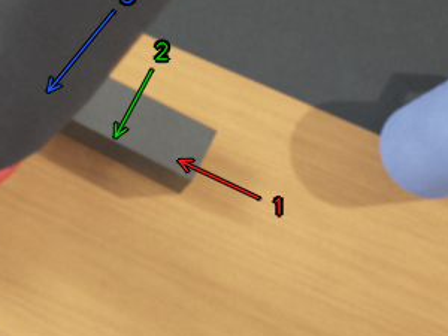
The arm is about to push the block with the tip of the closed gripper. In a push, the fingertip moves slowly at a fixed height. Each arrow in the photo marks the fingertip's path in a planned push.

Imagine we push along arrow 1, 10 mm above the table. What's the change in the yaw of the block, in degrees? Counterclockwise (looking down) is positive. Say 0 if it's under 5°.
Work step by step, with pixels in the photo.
The push goes from [259, 198] to [179, 160].
In the photo, it goes mostly left.
The center of mass is at [126, 128]. Projected to the push's height, it's at [124, 134].
The push's line passes through the center of mass.
Pushing left, through the center of mass, slides it with almost no turn.
Answer: 0
